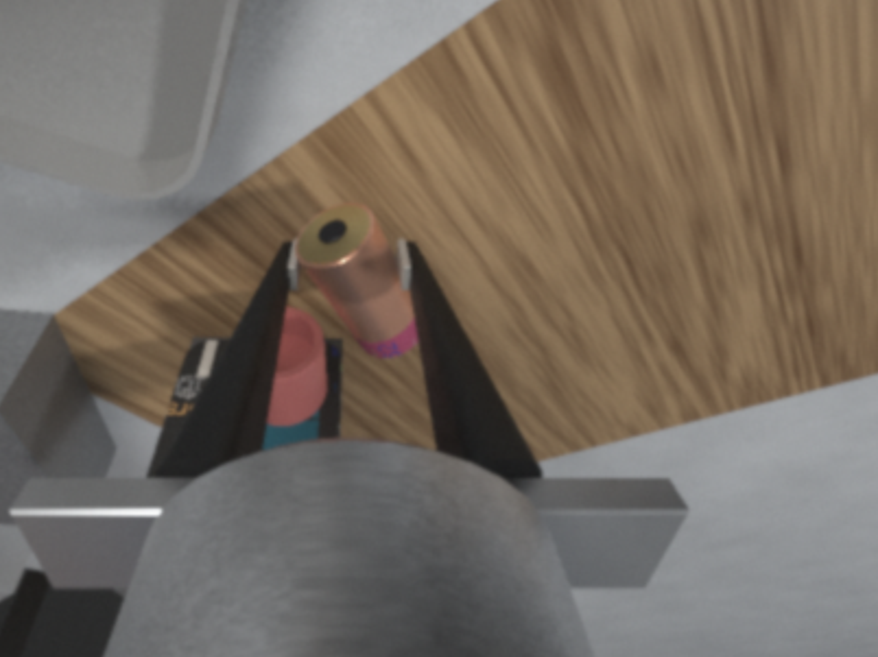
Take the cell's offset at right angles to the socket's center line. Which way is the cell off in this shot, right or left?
It's off to the right.

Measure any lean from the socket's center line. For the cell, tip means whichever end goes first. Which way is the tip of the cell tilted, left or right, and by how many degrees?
Right, 23.3 degrees

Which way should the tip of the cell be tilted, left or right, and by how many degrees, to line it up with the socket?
Left, 23.3 degrees
